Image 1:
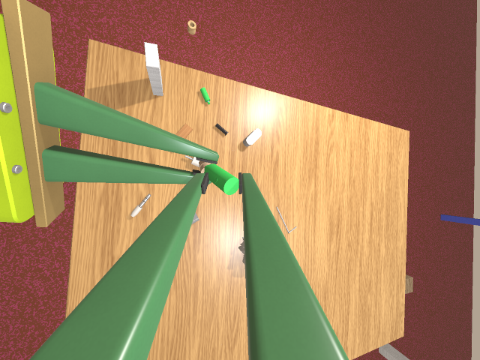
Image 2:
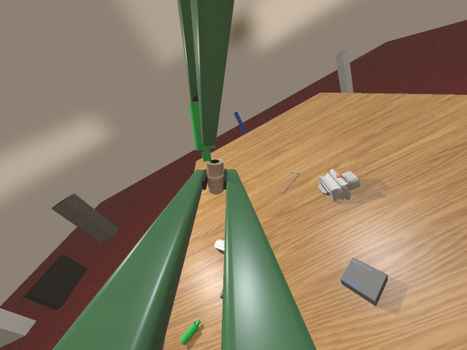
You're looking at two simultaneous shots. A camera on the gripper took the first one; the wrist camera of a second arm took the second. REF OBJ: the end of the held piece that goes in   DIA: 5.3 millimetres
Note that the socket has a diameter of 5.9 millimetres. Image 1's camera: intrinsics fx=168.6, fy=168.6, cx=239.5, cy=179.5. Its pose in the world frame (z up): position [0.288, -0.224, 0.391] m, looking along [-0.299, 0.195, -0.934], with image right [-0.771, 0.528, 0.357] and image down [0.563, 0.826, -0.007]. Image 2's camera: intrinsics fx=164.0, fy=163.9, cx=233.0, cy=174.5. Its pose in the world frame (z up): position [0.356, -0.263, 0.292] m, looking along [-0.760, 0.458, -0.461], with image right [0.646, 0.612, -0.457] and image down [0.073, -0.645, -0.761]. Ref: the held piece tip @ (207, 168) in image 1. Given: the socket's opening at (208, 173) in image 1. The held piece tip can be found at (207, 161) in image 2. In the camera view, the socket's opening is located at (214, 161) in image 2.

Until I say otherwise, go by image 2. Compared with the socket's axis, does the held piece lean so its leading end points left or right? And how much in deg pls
right, 4 degrees

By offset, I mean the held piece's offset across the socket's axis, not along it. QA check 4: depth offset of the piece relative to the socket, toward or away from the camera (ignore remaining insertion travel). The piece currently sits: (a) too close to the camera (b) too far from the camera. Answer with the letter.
a

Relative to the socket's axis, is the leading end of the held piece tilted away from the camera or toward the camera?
toward

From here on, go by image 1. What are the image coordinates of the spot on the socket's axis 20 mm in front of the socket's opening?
(211, 185)

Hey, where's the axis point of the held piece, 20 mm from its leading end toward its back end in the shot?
(220, 177)

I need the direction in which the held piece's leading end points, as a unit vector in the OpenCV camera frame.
[-0.59, -0.38, 0.71]

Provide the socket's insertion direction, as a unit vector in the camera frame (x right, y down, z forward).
[-0.28, -0.45, 0.85]

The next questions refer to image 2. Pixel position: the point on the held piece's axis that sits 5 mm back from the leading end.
(206, 153)

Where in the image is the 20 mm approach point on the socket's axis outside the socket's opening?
(213, 130)

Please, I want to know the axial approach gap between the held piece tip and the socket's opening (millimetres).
1 mm

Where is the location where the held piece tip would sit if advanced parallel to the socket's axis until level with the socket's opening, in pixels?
(207, 162)

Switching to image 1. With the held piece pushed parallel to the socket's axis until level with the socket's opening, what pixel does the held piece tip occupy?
(207, 167)

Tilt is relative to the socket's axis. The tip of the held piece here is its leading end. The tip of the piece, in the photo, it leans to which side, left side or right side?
left

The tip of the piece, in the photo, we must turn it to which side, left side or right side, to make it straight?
right
